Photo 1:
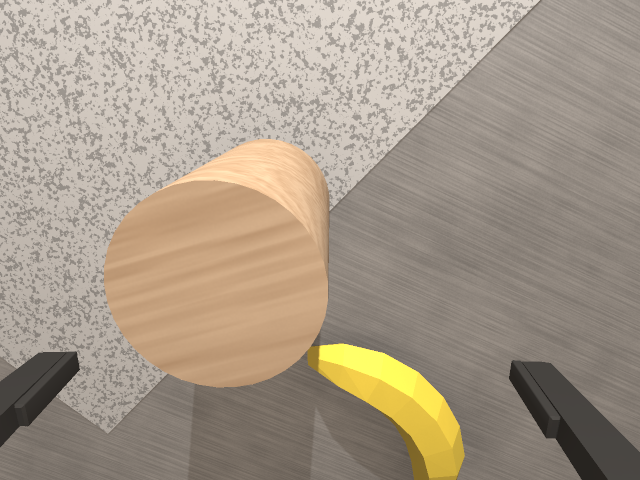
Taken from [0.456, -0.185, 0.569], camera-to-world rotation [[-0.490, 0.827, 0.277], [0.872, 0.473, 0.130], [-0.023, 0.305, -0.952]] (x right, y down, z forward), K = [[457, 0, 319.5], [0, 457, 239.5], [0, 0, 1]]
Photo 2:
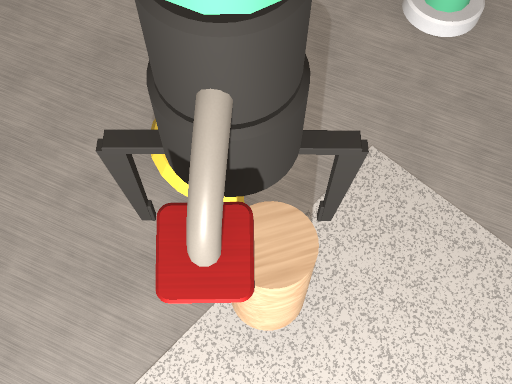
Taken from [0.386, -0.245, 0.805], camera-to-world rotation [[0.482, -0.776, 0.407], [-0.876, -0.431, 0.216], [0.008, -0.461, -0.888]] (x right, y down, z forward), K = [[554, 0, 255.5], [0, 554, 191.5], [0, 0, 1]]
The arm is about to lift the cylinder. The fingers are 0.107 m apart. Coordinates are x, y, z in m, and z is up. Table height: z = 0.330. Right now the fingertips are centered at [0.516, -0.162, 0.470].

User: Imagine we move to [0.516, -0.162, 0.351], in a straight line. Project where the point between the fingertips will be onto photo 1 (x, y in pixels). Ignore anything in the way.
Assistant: [311, 229]

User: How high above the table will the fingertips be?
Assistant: 0.021 m

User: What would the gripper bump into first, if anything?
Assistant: The cylinder
